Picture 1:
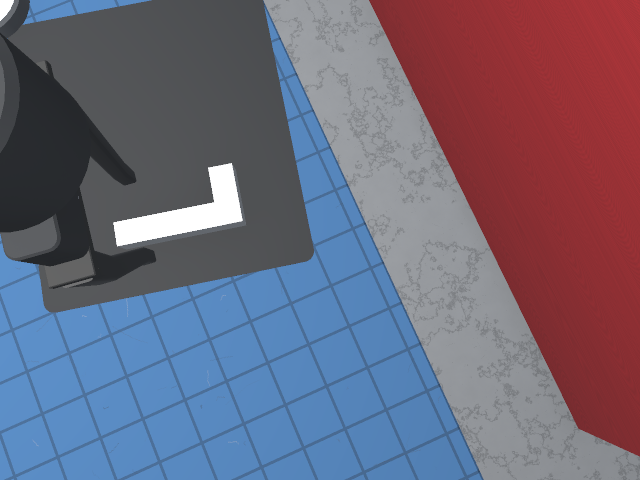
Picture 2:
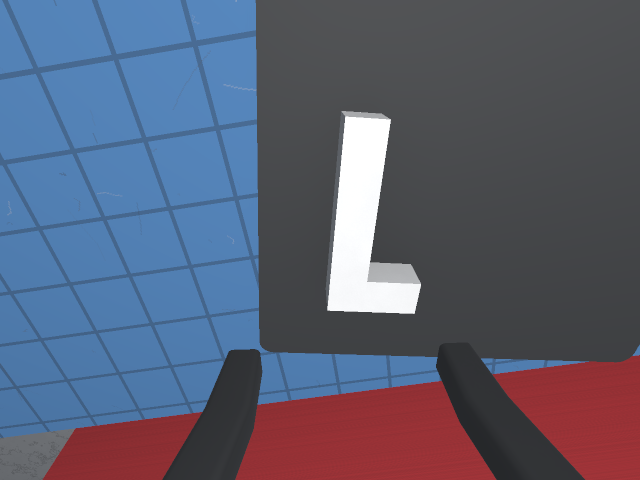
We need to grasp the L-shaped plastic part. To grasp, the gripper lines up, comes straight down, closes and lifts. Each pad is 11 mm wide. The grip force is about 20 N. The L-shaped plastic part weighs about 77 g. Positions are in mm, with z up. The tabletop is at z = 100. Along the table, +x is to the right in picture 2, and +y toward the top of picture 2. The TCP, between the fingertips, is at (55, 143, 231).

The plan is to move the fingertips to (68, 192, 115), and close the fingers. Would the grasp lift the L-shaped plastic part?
Yes

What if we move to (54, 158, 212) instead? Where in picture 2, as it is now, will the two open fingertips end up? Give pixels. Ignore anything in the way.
(261, 286) and (422, 281)

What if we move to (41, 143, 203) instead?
(232, 306) and (375, 302)

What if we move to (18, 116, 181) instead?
(197, 326) and (313, 323)

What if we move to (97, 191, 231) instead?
(424, 206) and (639, 201)
